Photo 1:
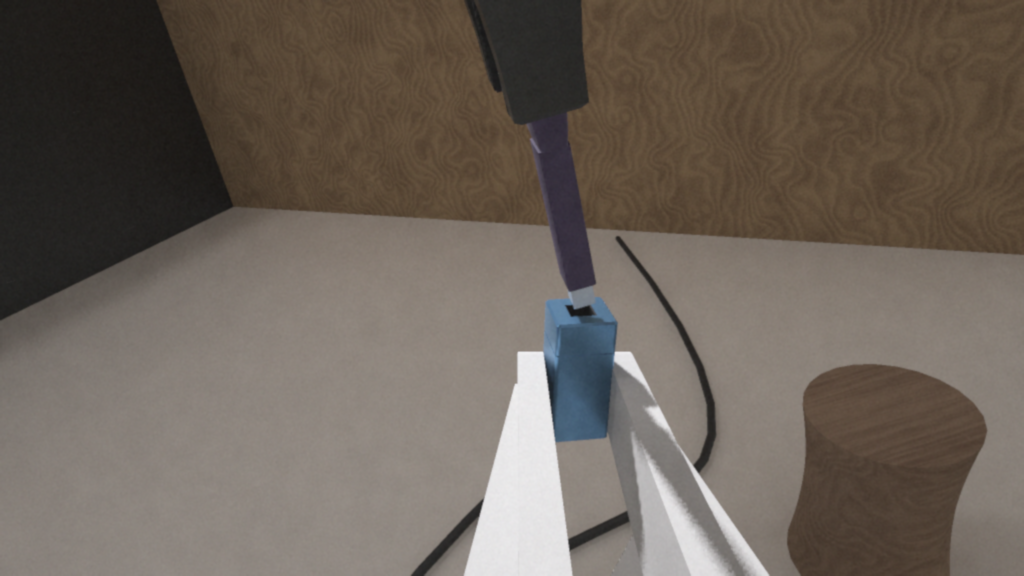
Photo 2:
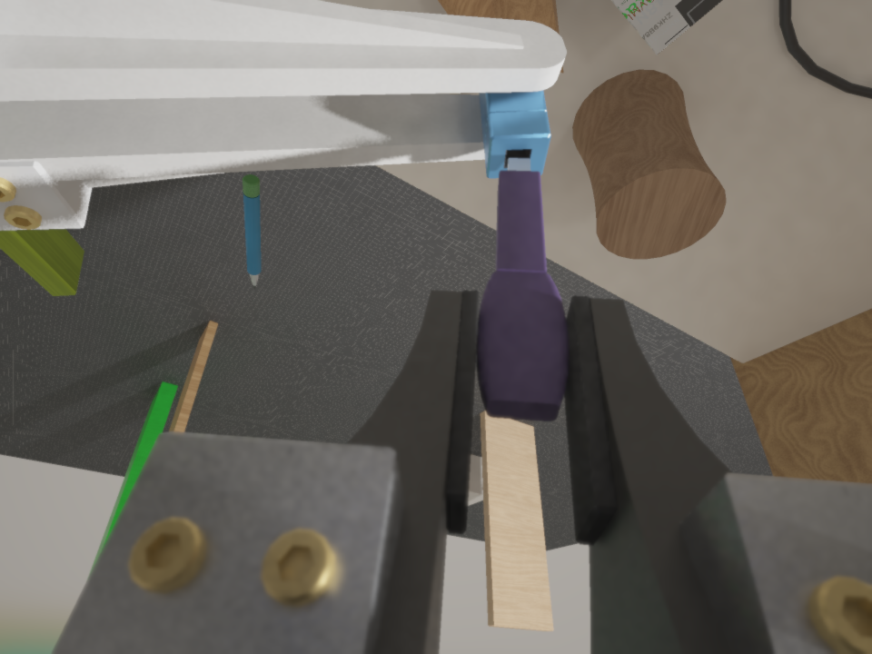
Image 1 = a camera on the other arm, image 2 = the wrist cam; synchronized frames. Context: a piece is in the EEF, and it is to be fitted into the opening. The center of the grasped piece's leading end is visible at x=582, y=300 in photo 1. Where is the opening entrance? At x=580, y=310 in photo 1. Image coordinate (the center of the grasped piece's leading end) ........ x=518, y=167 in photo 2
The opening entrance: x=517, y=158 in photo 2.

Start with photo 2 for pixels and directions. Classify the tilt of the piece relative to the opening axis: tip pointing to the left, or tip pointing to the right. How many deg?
right, 3 degrees

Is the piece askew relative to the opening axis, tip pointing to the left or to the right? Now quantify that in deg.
right, 3 degrees

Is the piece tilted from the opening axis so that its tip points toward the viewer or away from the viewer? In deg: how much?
away, 16 degrees

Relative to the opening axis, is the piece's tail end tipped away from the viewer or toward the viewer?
toward

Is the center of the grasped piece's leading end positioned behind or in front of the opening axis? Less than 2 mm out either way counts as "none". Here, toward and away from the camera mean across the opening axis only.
none
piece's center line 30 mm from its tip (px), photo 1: x=548, y=135
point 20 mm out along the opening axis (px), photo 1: x=588, y=197
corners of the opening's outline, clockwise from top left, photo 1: x=566, y=305, x=589, y=304, x=595, y=314, x=571, y=316
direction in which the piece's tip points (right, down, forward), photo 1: [0.23, 0.81, 0.54]
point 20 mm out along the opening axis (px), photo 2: x=529, y=252
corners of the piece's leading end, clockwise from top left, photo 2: x=508, y=157, x=530, y=158, x=527, y=176, x=506, y=176
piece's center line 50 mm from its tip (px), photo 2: x=522, y=409
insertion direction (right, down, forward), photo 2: [-0.03, -0.90, 0.43]
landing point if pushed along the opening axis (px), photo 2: x=517, y=159
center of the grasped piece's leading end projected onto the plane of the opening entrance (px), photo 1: x=581, y=310
